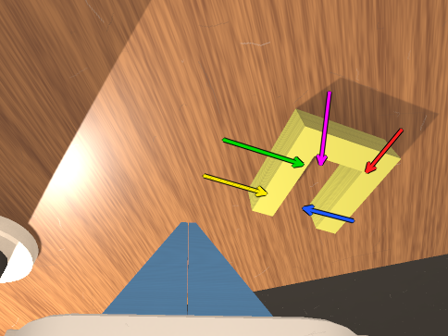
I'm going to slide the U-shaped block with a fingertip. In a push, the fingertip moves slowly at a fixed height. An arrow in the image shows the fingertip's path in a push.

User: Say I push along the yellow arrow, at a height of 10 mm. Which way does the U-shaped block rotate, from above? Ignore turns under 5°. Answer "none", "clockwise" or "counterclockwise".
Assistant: counterclockwise
